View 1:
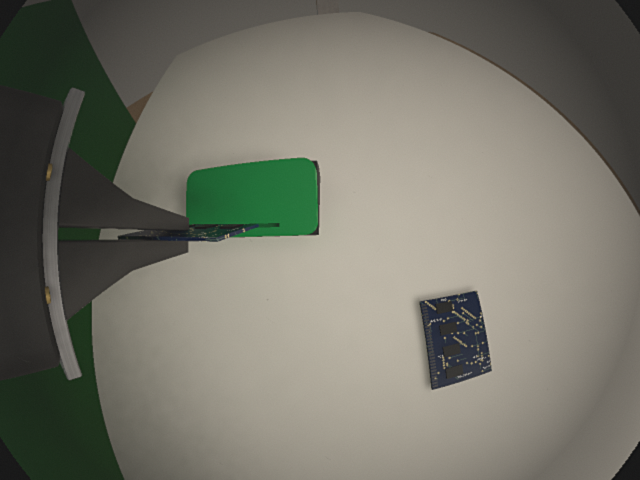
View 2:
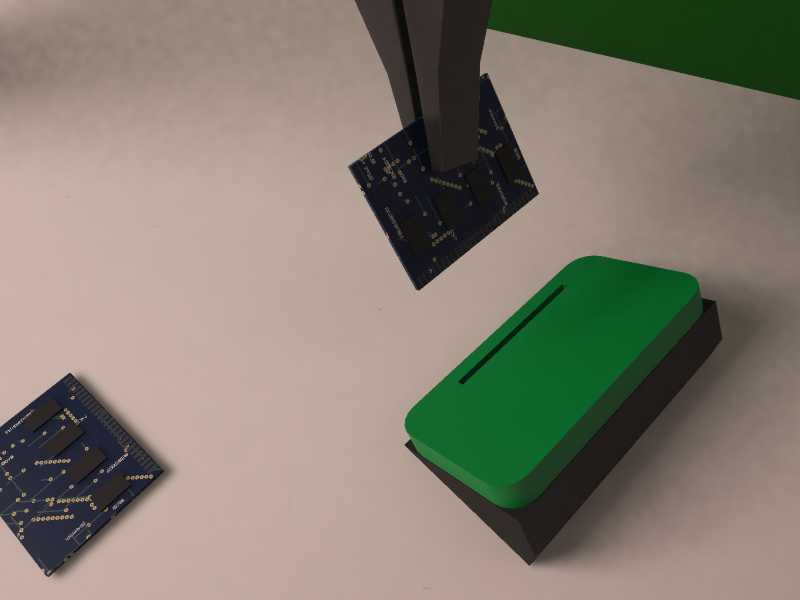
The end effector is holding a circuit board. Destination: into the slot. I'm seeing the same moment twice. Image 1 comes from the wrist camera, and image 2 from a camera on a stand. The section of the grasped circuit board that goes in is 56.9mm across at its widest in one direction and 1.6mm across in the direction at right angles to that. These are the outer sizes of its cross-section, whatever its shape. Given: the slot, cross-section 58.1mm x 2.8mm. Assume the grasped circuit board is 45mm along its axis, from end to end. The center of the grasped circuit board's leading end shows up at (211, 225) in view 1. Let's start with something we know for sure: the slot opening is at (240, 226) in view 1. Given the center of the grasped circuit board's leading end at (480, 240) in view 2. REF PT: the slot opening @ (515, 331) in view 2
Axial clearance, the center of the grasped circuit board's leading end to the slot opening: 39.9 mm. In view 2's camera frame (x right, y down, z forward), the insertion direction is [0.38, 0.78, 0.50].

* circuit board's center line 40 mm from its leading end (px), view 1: (164, 236)
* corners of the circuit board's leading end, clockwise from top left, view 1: (174, 224), (257, 223), (257, 226), (174, 227)
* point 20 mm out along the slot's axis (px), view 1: (227, 226)
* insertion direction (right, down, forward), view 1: [0.08, -0.03, 1.00]
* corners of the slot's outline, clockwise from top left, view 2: (457, 382), (562, 284), (568, 285), (462, 384)
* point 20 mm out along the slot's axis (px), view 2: (498, 288)
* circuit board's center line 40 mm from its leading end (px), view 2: (427, 130)
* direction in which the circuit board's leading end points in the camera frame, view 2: [0.45, 0.80, 0.40]
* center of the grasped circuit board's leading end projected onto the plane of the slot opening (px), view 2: (515, 331)
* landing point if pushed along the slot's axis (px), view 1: (240, 226)
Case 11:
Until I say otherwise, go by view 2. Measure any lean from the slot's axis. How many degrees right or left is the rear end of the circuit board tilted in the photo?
4° left.
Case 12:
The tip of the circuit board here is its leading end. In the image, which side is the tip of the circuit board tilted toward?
Right
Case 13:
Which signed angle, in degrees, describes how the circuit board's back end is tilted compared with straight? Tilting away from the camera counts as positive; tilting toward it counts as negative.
+6°
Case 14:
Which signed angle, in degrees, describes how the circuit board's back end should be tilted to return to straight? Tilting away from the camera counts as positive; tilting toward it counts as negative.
-6°
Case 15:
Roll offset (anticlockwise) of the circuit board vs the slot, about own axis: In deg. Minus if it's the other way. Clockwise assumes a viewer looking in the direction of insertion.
-2
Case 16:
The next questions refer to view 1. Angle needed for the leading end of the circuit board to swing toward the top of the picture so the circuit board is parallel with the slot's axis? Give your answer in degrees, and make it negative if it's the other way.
-7
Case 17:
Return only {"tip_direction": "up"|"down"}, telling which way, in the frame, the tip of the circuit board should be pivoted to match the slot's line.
{"tip_direction": "down"}
